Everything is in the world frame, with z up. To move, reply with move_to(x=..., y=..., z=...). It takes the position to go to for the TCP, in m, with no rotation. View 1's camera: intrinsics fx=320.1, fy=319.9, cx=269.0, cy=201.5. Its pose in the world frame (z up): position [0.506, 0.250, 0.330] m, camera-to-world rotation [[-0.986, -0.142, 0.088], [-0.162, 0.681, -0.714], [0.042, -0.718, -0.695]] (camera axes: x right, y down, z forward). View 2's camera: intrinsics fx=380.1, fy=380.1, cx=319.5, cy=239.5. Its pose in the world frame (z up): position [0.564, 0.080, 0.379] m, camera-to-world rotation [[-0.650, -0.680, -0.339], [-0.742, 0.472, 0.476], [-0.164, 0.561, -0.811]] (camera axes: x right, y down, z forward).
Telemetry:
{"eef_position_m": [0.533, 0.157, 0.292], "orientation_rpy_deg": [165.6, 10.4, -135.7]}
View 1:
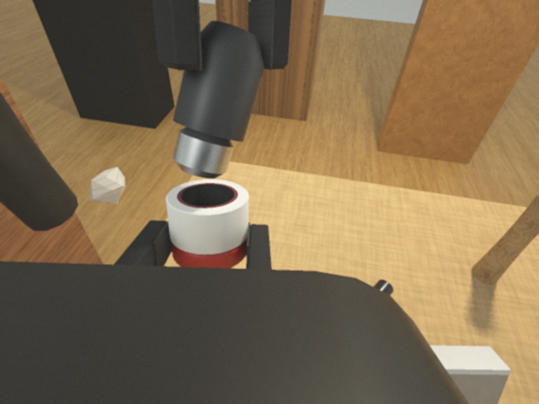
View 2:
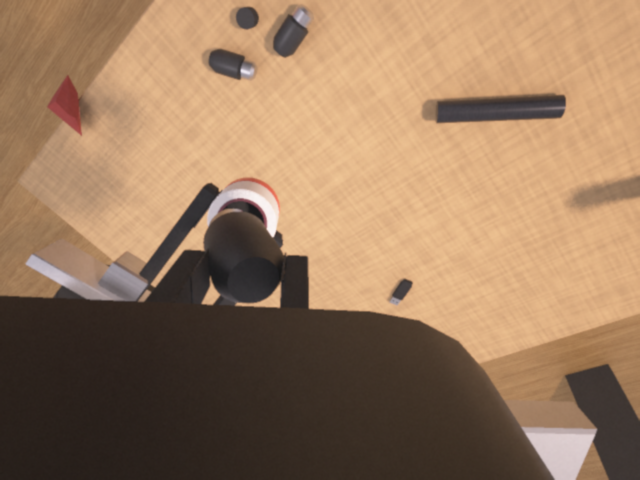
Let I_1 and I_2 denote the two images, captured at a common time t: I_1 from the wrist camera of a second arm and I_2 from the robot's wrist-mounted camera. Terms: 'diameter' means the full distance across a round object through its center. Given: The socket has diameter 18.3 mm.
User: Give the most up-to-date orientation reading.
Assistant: [165.6, 10.4, -135.7]
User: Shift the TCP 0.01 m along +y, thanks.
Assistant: move_to(x=0.533, y=0.167, z=0.292)
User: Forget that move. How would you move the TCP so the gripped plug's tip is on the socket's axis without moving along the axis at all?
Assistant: move_to(x=0.531, y=0.155, z=0.292)
